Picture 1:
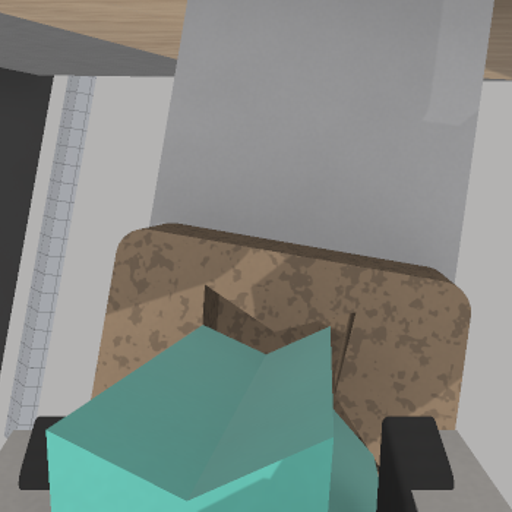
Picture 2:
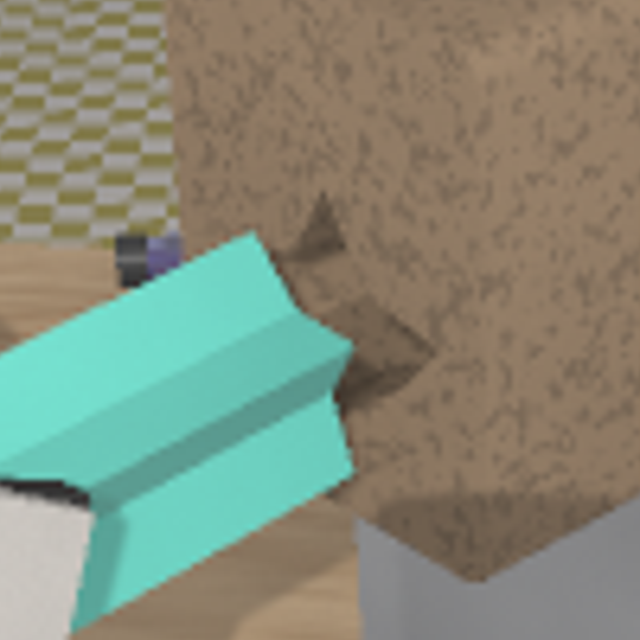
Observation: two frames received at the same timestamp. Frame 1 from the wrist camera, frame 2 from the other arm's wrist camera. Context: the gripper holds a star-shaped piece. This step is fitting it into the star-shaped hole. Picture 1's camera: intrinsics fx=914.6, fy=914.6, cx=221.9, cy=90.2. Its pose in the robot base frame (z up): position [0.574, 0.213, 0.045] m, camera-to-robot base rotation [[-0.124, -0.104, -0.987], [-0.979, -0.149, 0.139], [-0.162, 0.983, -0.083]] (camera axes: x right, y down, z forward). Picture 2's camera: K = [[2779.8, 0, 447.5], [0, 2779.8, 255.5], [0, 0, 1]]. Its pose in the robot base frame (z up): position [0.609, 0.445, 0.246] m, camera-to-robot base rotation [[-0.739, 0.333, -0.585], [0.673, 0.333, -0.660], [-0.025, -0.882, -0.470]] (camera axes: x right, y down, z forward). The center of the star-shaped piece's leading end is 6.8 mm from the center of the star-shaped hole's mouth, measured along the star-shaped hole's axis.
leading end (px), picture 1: (266,417)
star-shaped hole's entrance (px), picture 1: (262,404)
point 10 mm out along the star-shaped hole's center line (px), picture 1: (257,420)
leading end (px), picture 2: (282,356)
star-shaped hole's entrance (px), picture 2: (331,340)
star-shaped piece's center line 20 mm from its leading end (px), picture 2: (147,426)
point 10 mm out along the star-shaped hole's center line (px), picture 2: (266,370)
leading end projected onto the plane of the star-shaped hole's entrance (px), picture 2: (325,336)
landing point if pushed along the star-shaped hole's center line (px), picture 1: (270,406)
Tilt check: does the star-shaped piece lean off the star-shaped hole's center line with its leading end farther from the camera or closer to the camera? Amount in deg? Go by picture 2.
2.0° closer
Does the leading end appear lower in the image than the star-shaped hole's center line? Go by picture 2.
no
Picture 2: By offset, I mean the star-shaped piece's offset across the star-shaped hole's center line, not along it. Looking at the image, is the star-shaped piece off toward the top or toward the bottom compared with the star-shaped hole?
It's off toward the top of the image.
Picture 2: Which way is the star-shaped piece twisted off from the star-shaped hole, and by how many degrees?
Counterclockwise, 9.7°
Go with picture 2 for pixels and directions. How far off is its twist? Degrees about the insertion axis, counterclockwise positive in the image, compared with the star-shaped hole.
+9.7
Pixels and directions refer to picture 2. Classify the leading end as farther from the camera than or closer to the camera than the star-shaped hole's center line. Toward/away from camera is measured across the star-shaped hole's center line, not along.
farther
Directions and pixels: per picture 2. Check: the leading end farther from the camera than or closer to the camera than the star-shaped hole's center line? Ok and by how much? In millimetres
1 mm farther
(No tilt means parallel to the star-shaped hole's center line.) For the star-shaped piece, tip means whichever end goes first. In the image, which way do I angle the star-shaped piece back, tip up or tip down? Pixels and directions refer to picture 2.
Tip down
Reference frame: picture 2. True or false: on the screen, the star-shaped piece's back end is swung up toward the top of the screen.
False
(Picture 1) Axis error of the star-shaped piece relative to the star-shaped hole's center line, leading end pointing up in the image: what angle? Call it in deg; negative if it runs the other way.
-3.3
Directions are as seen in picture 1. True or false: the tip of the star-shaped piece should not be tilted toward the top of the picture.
False
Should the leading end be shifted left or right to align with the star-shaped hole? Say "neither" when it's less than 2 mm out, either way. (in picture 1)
neither
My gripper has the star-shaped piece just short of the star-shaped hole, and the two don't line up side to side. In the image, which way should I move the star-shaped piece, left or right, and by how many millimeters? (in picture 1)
Left, 1 mm
